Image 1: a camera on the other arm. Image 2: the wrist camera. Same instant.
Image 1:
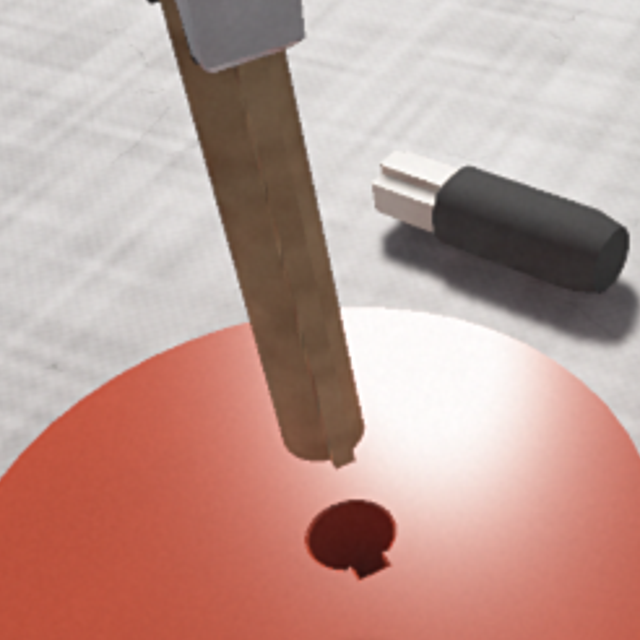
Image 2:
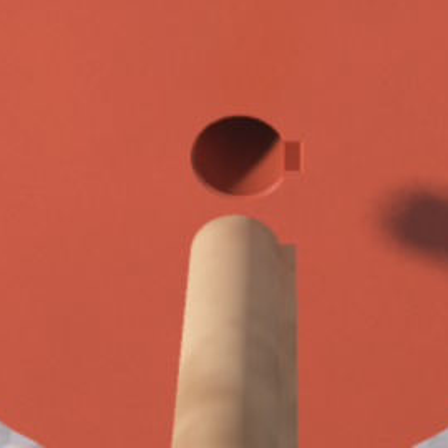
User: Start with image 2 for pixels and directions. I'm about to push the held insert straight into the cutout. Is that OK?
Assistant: Yes. It's lined up and straight, so push it straight in.
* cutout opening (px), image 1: (350, 534)
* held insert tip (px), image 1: (323, 431)
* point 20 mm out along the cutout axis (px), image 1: (322, 418)
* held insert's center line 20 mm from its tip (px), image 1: (289, 291)
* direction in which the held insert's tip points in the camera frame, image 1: [0.04, 0.68, 0.73]
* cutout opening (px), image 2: (240, 158)
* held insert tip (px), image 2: (236, 253)
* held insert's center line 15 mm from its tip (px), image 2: (231, 348)
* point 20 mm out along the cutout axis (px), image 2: (235, 263)
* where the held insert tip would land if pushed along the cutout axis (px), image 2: (240, 159)
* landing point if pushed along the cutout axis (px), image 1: (349, 535)
